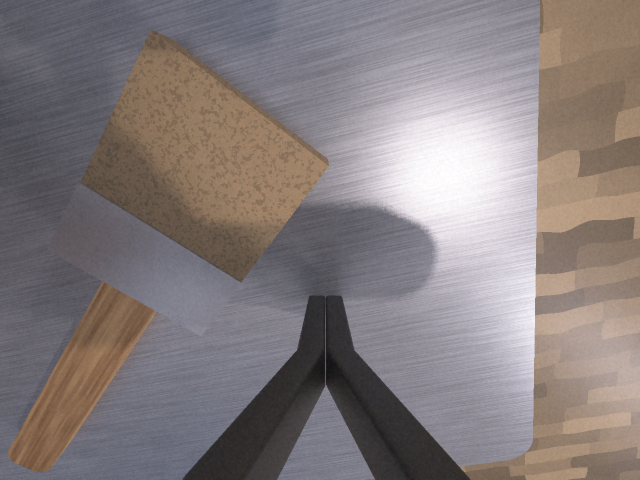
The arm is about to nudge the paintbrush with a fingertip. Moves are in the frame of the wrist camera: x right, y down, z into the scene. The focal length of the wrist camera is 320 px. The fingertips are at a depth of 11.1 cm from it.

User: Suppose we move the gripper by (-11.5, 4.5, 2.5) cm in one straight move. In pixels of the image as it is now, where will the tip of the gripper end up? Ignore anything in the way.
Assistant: (53, 406)

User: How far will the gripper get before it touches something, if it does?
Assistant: About 7.9 cm
